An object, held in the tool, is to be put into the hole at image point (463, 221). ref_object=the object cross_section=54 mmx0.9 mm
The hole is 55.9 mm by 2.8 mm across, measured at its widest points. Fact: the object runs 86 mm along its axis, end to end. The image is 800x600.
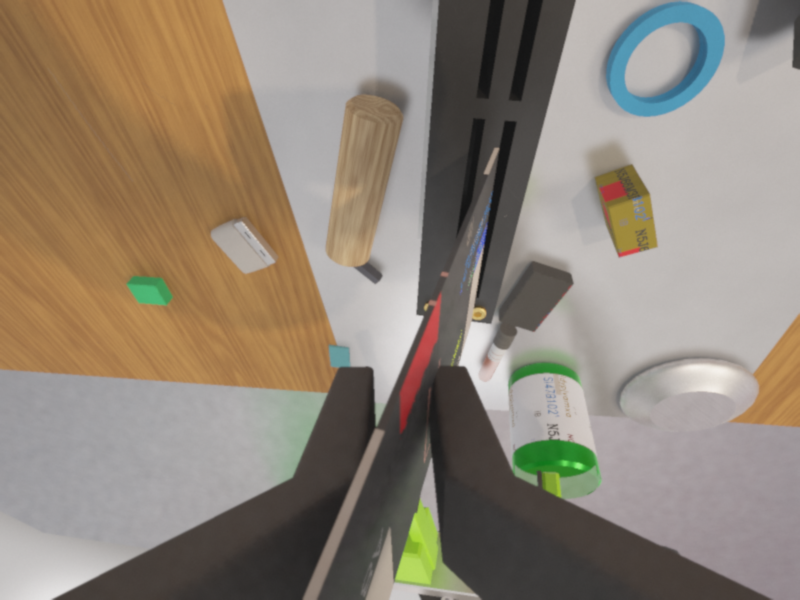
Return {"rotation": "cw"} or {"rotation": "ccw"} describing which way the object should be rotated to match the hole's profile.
{"rotation": "cw"}
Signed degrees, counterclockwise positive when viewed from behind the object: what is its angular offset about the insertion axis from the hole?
+2
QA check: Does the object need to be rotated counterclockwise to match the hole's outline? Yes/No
No
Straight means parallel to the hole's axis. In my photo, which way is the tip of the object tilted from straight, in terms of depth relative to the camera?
Away from the camera
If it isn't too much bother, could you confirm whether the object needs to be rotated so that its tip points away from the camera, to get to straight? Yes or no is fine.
No
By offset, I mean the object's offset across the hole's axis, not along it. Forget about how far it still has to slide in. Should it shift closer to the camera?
Yes
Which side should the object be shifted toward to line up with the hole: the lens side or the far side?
the lens side
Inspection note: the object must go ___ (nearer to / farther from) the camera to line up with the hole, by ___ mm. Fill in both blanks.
Nearer to, 1.0 mm
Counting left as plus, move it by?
4.8 mm
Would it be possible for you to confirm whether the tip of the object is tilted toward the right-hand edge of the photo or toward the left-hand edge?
It is tilted toward the right-hand edge.
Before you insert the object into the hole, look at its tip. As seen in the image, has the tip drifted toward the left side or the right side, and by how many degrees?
The right side, 11 degrees
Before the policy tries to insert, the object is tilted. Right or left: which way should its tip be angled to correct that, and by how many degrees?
Left, 11 degrees
